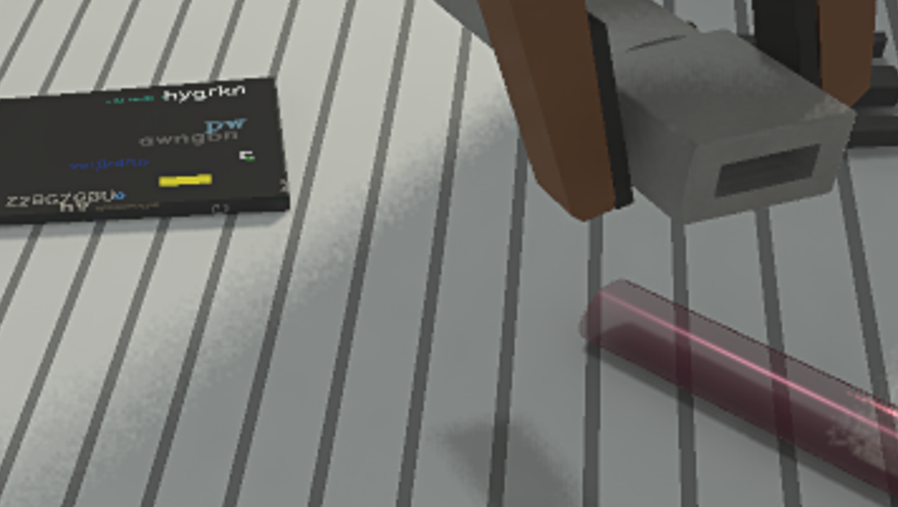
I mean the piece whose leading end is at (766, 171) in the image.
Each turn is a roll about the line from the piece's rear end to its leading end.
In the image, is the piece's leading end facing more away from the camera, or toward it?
Toward

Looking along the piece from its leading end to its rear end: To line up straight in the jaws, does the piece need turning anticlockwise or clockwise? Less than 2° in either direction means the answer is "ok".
Anticlockwise
